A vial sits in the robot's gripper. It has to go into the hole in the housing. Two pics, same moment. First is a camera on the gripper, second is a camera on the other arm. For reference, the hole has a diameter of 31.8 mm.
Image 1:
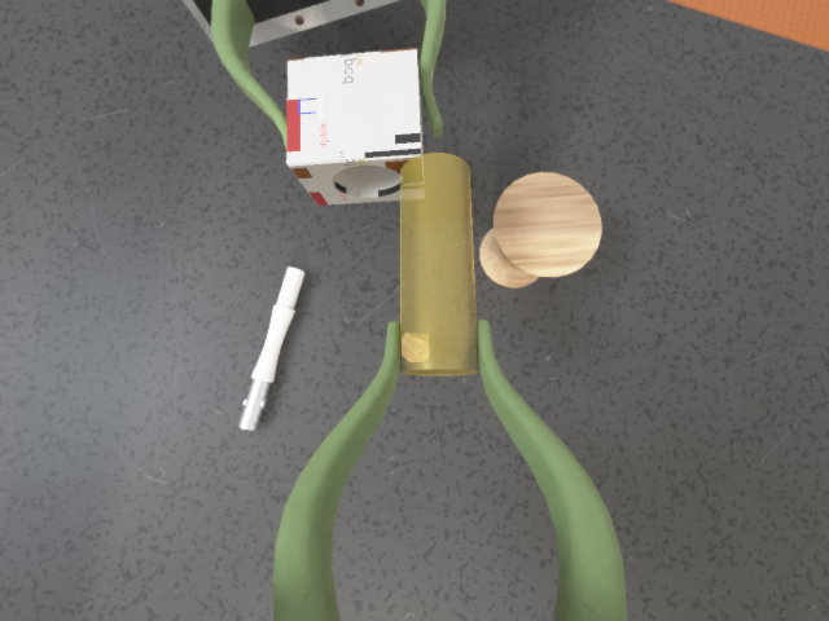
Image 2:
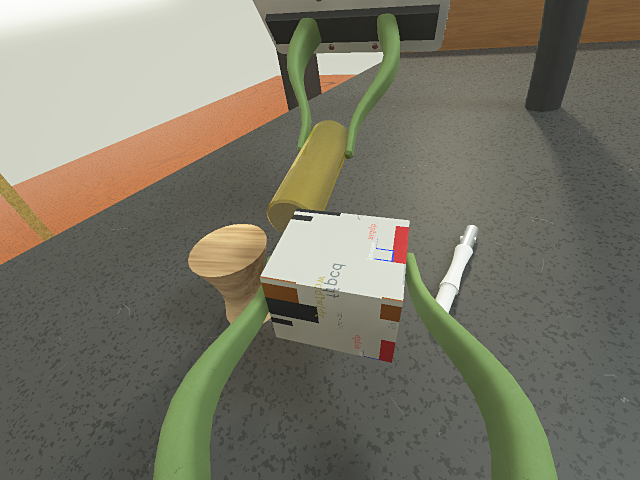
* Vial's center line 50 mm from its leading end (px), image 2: (317, 166)
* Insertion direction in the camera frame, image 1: [-0.03, -0.99, 0.15]
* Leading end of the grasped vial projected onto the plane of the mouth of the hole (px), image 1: (434, 168)
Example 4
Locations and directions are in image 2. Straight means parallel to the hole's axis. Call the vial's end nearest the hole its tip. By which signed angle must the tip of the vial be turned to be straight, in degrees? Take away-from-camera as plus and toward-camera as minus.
-7°
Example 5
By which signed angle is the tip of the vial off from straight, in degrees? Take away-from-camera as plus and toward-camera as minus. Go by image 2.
+7°
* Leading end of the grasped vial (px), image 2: (291, 221)
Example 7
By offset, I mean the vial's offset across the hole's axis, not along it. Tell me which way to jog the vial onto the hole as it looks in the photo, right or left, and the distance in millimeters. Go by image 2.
Right, 31 millimeters
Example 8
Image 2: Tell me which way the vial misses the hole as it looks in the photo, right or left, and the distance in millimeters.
Left, 31 millimeters
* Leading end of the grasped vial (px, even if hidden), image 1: (434, 171)
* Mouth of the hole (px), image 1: (368, 182)
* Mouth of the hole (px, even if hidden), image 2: (345, 243)
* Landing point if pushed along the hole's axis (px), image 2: (290, 223)
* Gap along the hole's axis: 2 mm
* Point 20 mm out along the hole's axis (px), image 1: (369, 226)
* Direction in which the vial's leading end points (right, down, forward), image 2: [-0.29, 0.72, -0.64]
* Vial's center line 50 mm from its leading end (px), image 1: (437, 287)
